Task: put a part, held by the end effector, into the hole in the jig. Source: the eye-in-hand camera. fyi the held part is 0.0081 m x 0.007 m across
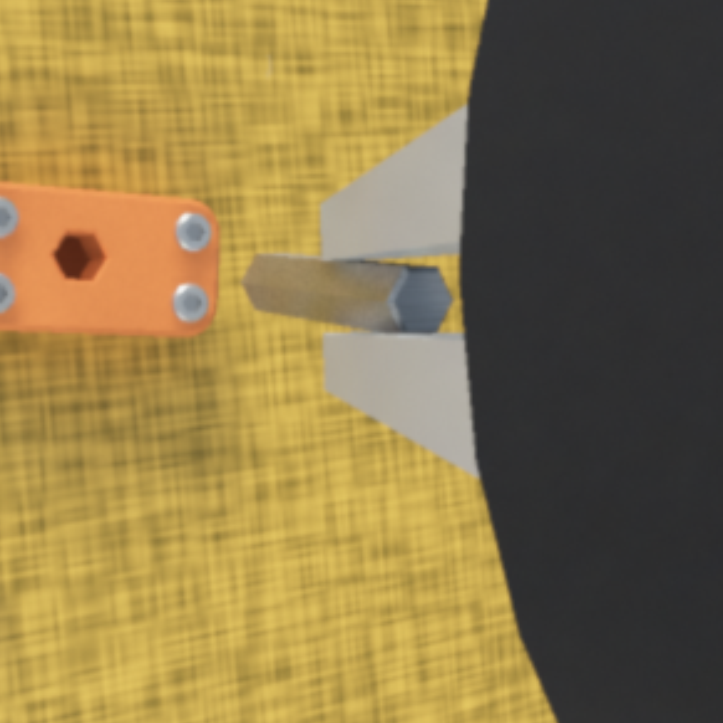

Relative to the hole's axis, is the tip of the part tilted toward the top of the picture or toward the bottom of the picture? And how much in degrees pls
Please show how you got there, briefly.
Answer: Tip at [268, 281]
30 mm back along its center line: [395, 298]
If it were straight, that would be at [387, 274]
The difference has a component of 24.8 px toward the bottom of the picture
At about 9.62 px/mm, that's 24.8 / 9.62 = 2.6 mm
Its back end leans asin(2.6 / 30) = 5° that way, so its tip points toward the top of the picture
=> Up, 5°
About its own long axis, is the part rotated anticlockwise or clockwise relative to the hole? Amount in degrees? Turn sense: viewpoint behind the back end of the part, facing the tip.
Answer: Anticlockwise, 4°
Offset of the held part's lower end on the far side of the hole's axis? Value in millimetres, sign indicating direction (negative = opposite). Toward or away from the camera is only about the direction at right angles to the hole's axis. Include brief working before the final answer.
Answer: Tip at [268, 281], hole at [81, 256]
Gap along the axis ≈ 47.8 mm
Pushed straight in, it lands at [144, 289]
Its miss has a component of 59.1 px further from the camera
Scale that way ≈ 6.17 px/mm
Offset = 59.1 / 6.17 = 9.6 mm
=> 9.6
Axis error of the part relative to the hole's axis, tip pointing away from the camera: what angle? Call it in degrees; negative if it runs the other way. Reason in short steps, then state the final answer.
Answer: Tip at [268, 281]
30 mm back along its center line: [395, 298]
If it were straight, that would be at [387, 274]
The difference has a component of 6.2 px further from the camera
At about 8.37 px/mm, that's 6.2 / 8.37 = 0.7 mm
Its back end leans asin(0.7 / 30) = 1° that way, so its tip points nearer to the camera
=> -1
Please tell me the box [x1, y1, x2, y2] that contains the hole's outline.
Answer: [55, 231, 106, 280]
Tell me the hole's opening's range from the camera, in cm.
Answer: 20.0 cm
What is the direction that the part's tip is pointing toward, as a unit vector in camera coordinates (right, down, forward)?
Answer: [-0.48, -0.08, 0.87]
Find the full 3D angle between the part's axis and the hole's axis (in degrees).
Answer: 5°
